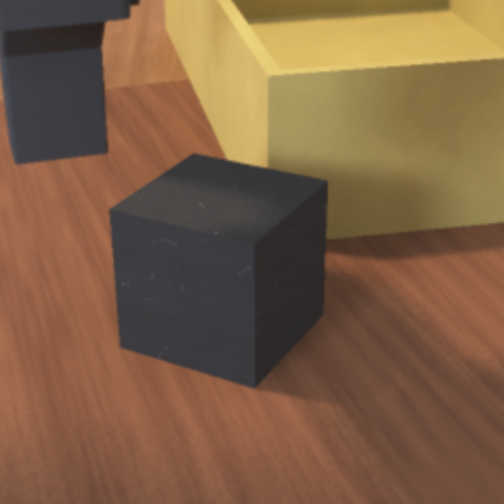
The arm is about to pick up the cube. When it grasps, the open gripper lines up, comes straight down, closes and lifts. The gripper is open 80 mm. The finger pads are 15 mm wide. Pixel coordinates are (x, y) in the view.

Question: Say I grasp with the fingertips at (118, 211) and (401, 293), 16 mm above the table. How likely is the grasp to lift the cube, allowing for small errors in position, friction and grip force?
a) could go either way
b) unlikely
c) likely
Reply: c
